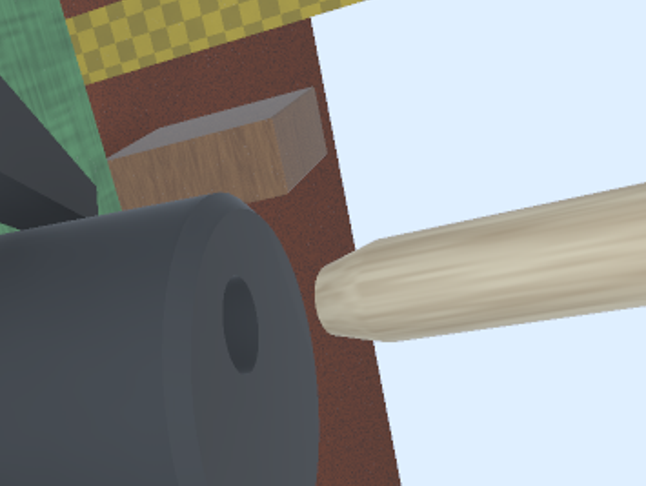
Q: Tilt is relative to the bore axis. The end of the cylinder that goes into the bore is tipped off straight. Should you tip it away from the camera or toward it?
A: toward
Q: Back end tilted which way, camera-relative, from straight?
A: Toward the camera.
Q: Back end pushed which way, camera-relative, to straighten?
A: Away from the camera.
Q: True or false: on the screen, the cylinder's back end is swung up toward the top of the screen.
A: True
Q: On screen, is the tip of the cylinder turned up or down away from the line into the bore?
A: down
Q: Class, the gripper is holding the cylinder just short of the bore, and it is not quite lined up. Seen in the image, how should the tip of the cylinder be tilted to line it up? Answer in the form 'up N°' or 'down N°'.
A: up 2°
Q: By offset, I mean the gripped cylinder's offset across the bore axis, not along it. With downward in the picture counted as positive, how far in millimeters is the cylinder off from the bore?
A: -1.4 mm
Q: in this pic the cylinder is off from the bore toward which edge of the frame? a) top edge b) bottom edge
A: a
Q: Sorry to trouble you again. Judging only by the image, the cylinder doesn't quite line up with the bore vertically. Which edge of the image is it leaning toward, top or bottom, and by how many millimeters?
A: Top, 1.4 mm
